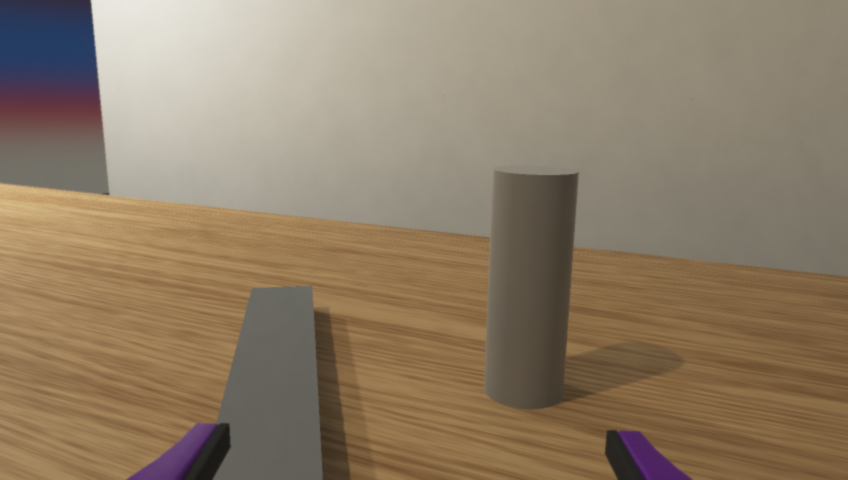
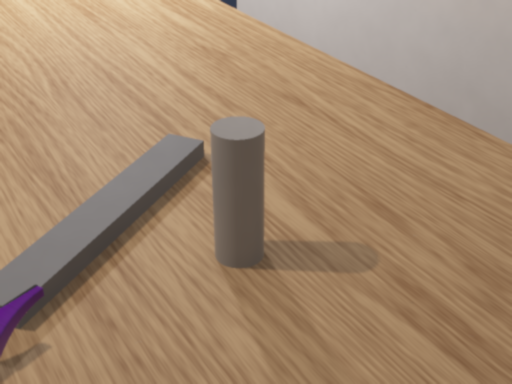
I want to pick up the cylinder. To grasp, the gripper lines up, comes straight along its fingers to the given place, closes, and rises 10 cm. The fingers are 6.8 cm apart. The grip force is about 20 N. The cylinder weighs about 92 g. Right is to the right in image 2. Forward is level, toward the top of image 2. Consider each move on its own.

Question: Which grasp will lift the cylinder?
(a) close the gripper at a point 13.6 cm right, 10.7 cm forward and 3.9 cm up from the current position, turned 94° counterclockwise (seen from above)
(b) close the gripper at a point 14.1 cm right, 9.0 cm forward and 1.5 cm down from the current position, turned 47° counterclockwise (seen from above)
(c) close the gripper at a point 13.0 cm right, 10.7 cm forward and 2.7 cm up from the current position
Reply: (c)
